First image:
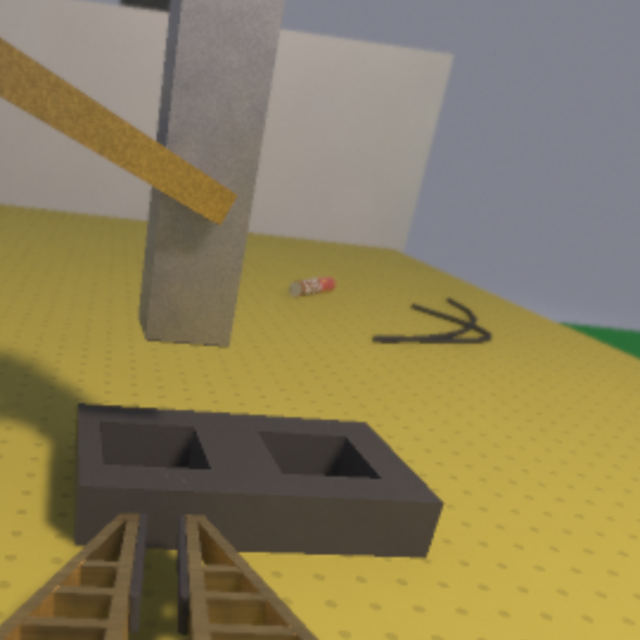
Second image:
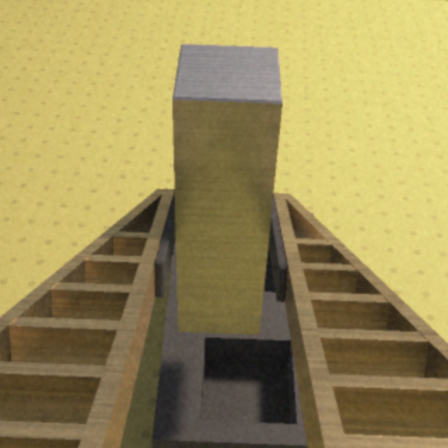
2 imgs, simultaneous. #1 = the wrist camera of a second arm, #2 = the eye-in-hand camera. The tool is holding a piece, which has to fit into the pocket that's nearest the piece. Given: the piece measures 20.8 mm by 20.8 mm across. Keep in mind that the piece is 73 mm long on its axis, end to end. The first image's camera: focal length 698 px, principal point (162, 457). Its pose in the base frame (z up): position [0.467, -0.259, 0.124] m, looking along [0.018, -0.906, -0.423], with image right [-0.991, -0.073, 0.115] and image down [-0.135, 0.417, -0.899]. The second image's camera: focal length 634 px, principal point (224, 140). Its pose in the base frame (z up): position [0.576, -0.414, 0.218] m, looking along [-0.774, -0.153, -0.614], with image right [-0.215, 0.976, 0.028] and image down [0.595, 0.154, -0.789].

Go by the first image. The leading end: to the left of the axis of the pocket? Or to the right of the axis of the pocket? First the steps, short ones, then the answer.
Leading end at (181, 332), pocket at (152, 444)
Gap along the axis ≈ 27.7 mm
Pushed straight in, it lands at (168, 431)
Its miss has a component of 14.8 px right
Scale that way ≈ 3.74 px/mm
Offset = 14.8 / 3.74 = 4.0 mm
Answer: right
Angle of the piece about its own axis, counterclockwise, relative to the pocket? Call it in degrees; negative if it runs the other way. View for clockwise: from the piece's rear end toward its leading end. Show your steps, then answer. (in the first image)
Across its leading end, its midline runs from (143, 329) to (219, 336)
Matched to the pocket, that would run from (143, 329) to (219, 336)
So it's rolled about 0°
Answer: 0
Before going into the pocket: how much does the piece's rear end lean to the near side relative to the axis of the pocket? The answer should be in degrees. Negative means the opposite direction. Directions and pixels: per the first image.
0
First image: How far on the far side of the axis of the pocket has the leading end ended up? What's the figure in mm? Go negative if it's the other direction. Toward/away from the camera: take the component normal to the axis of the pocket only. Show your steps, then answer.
The first image: leading end at (181, 332), pocket at (152, 444)
The second image: leading end at (219, 301), pocket at (248, 378)
Let g be the gap along the axis, d the offset away from the first image's camera, and s the offset to the right in the first image
s ≈ 3.9 mm
In the first image it looks 29.3 mm out along the axis: 0.91 g + 0.41 d = 29.3
In the second image it looks -9.6 mm across the axis (right is positive): -1.0 d + 0.08 s = -9.6
Solving: g = 27.7 mm, d = 9.9 mm
Answer: 9.9
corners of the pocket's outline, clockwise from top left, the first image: (99, 421), (194, 427), (211, 469), (103, 464)
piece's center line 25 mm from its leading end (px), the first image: (194, 232)
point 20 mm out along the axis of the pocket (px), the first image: (161, 371)
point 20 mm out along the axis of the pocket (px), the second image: (252, 337)
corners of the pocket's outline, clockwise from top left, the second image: (204, 337), (291, 340), (297, 424), (200, 420)
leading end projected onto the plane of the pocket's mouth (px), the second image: (217, 360)
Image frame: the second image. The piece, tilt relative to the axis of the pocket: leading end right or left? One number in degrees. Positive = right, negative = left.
0
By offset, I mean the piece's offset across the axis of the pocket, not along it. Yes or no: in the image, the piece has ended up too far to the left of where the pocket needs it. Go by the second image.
Yes
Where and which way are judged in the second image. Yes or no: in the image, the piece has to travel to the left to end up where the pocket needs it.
No
